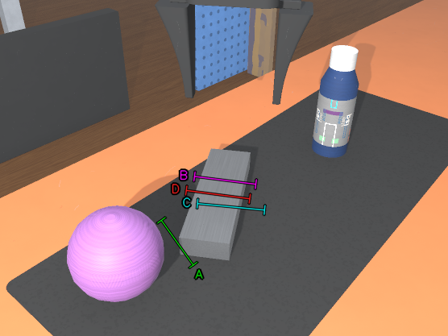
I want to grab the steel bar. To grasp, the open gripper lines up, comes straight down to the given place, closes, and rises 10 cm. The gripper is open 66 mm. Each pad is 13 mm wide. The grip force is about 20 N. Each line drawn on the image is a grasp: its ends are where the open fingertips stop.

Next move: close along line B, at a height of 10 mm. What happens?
It swings in the fingers, since they grip too far from its center of mass.
